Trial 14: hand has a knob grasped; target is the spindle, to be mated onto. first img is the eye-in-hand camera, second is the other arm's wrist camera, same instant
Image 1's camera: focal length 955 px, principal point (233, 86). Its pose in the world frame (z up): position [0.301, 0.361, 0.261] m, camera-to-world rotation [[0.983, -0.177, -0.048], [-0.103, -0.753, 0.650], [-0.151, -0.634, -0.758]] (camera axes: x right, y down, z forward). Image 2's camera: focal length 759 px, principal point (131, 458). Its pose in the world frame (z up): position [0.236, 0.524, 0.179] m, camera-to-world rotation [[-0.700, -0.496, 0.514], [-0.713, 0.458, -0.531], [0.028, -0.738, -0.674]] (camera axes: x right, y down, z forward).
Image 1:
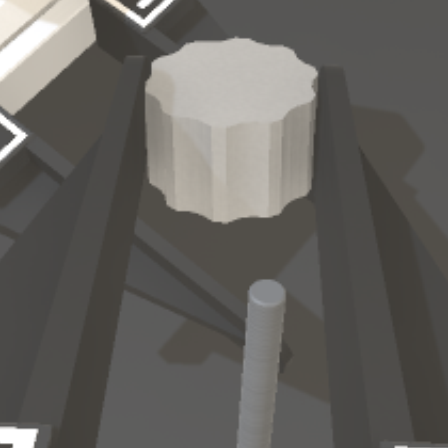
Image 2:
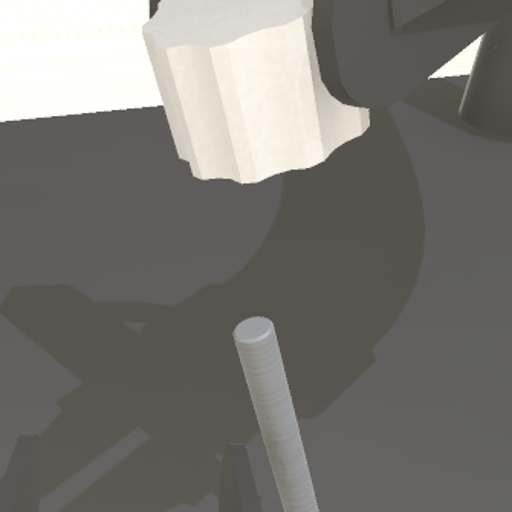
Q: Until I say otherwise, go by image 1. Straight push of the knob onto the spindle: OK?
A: Not yet. Swing the knob's tail end 3.0° right and 2.2° to the near side, pivoting on its leading end. Shift the knob 7.0 mm right and 5.9 mm to the far side. Then slide it straight on.
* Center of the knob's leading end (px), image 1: (231, 169)
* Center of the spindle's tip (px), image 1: (267, 291)
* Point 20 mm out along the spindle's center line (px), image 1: (276, 199)
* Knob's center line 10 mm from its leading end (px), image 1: (231, 112)
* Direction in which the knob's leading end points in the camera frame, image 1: [0.00, 0.86, 0.51]
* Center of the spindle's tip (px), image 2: (252, 327)
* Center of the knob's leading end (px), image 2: (274, 126)
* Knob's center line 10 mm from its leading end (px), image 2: (258, 43)
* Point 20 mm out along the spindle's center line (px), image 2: (221, 211)
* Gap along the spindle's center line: 29.9 mm
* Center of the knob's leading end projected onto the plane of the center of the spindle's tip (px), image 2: (313, 320)
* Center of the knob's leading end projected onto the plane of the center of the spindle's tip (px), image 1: (223, 313)
